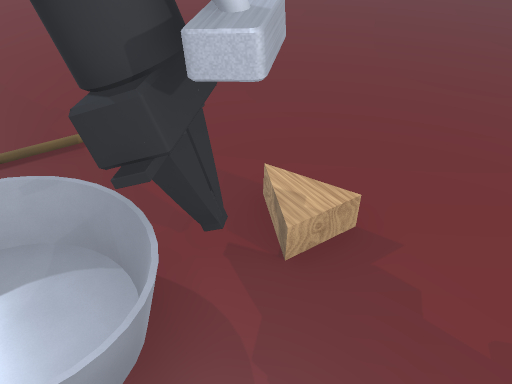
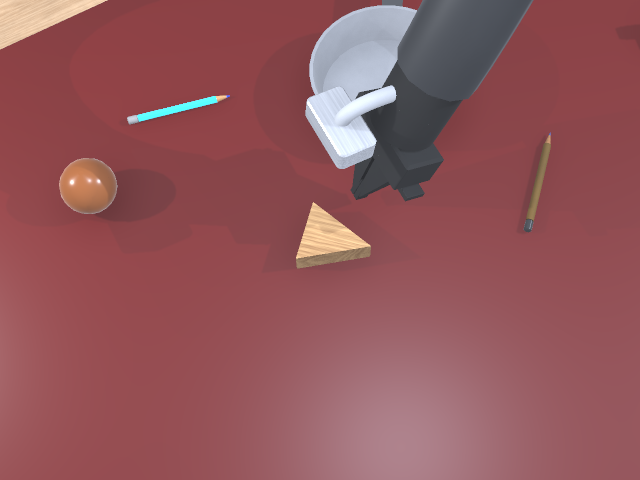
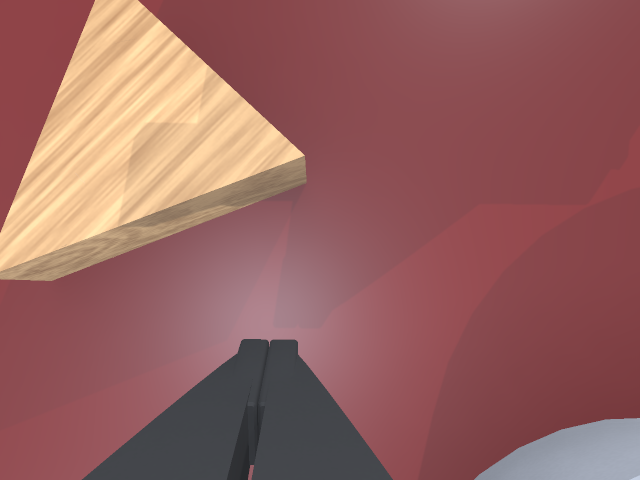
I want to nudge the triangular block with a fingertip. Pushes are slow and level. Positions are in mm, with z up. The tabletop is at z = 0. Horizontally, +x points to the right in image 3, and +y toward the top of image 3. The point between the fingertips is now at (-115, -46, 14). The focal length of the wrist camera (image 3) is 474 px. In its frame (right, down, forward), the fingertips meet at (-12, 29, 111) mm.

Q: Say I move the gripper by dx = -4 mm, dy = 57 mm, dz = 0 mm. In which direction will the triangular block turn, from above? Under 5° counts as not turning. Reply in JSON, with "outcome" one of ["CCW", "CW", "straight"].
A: {"outcome": "CCW"}
